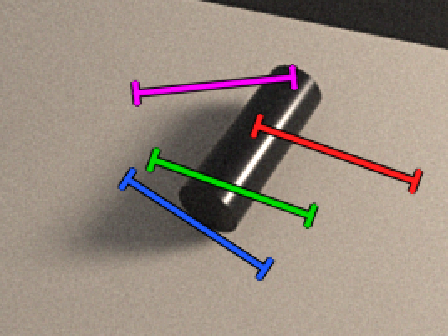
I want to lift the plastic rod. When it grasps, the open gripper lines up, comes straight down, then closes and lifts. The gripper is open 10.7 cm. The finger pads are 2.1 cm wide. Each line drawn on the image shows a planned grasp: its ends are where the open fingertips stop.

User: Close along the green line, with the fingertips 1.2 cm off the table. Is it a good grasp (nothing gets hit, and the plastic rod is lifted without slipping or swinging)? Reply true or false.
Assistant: true
